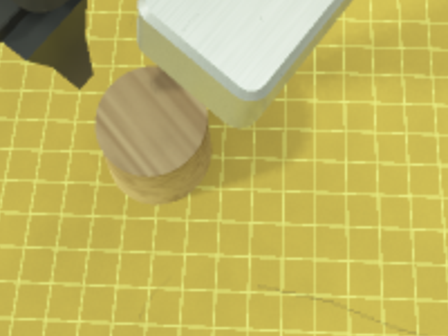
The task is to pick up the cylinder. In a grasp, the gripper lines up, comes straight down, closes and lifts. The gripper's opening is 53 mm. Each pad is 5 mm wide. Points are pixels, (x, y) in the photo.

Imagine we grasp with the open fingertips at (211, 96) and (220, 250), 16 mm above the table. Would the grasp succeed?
No.
